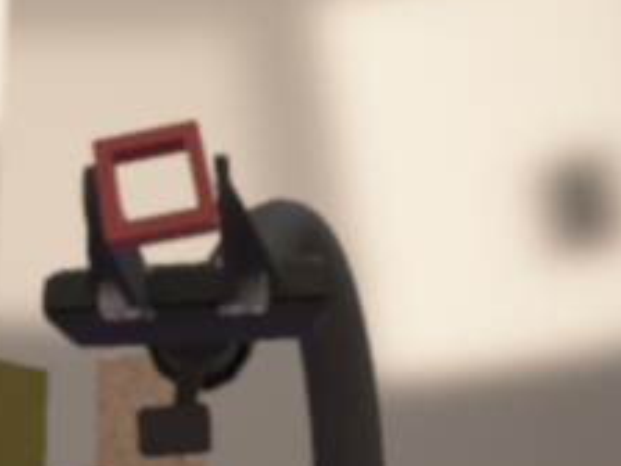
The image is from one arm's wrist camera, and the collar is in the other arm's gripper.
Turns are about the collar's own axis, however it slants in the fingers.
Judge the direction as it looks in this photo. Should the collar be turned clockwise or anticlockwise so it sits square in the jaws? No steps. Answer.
Clockwise

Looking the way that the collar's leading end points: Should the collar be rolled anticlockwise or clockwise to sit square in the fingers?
Anticlockwise

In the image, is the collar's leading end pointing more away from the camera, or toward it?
Toward

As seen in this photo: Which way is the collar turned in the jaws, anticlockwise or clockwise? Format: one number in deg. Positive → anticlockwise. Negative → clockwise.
+7.6

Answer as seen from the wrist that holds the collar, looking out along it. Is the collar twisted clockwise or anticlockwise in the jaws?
Clockwise
